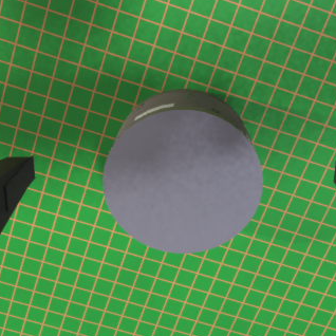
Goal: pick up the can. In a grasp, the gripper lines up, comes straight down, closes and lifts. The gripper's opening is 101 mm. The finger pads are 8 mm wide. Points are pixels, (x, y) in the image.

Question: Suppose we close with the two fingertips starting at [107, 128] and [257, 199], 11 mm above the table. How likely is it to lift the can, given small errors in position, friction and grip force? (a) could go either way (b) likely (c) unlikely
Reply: b
